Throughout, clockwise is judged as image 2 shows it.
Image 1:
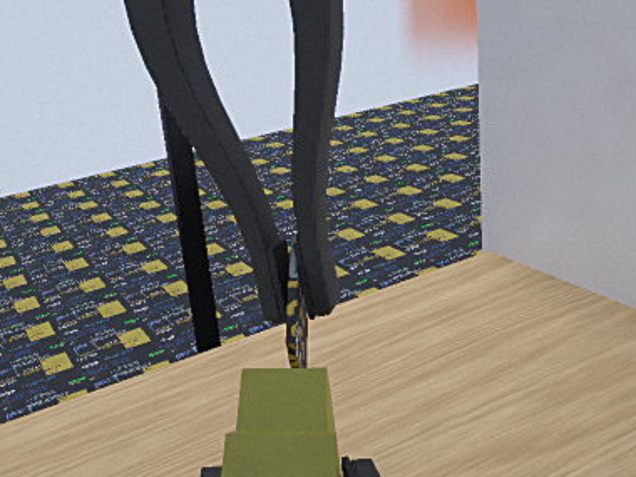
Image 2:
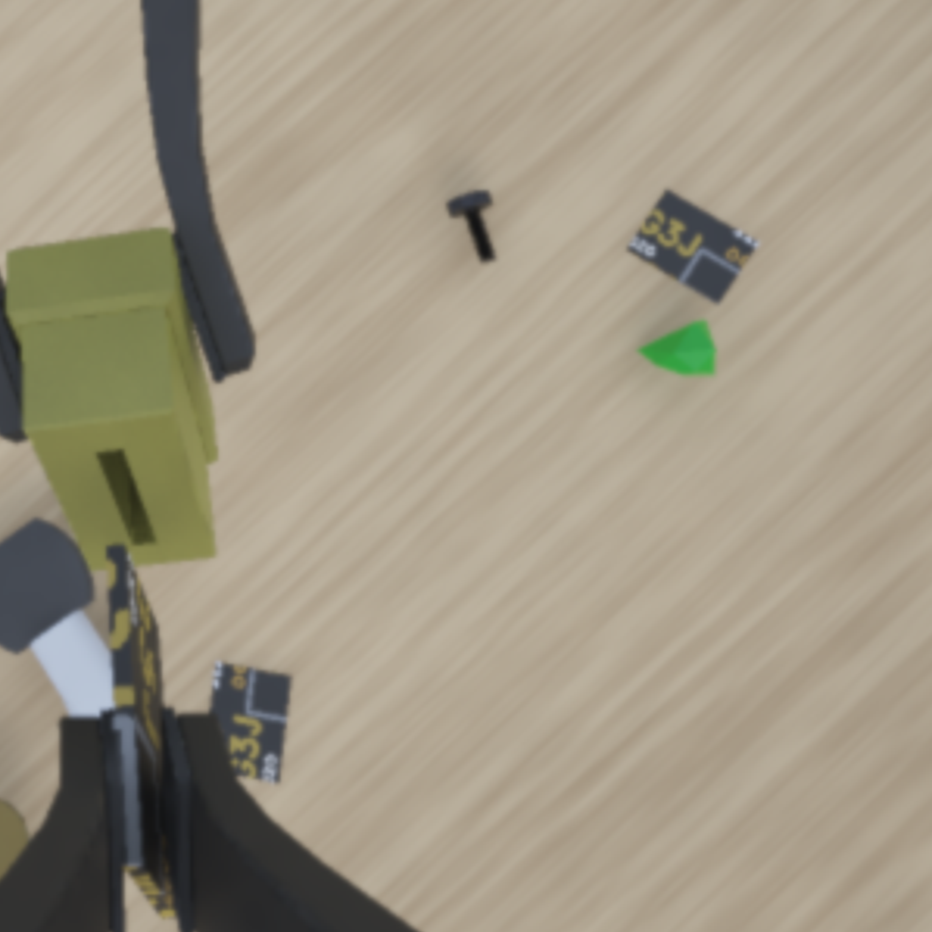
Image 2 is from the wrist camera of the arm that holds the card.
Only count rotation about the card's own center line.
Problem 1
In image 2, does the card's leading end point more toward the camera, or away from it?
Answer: Away
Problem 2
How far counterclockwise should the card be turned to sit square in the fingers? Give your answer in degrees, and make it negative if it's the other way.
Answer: -11
